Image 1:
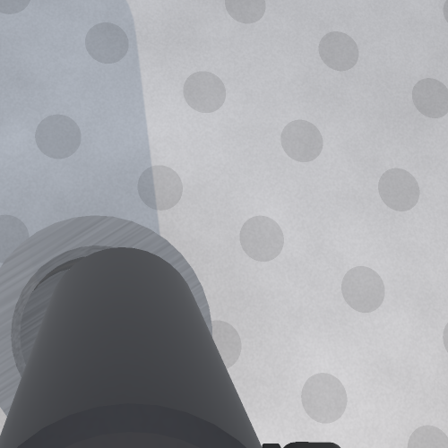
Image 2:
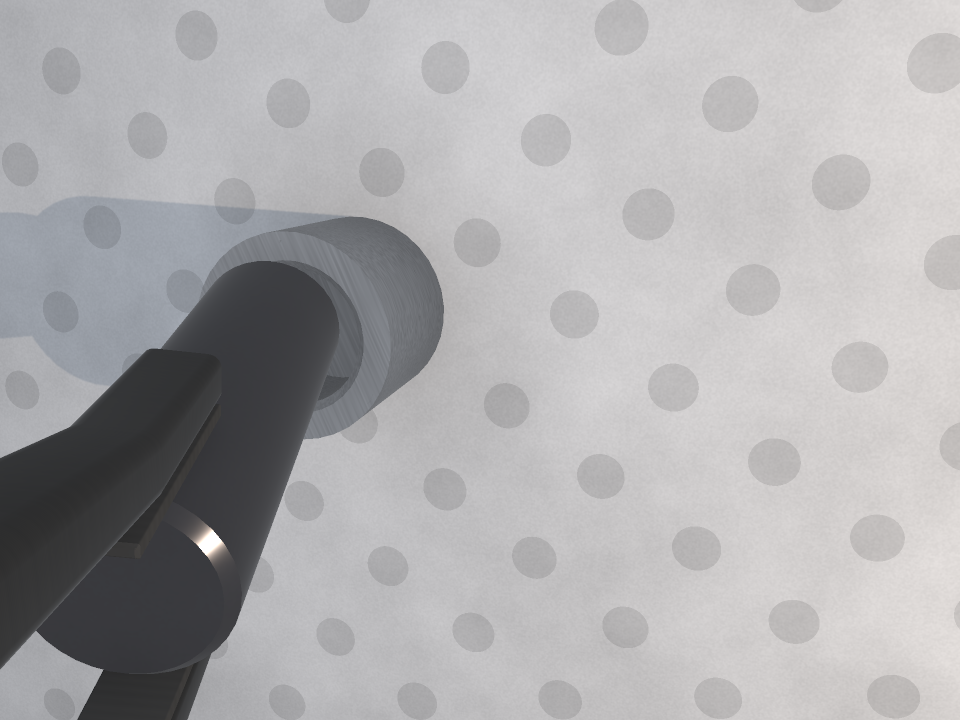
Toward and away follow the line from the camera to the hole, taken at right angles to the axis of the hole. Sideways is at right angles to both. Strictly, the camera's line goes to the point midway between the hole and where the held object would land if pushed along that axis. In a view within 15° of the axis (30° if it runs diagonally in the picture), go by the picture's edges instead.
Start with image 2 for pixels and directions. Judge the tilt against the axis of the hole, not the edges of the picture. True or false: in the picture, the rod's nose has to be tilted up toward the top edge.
False
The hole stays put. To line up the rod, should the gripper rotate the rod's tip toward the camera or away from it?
Rotate the tip 9° toward the camera.
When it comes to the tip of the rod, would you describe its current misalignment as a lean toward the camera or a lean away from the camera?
Away
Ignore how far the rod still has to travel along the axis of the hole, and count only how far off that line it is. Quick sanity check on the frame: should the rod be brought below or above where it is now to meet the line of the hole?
Below
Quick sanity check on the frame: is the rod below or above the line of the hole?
Above
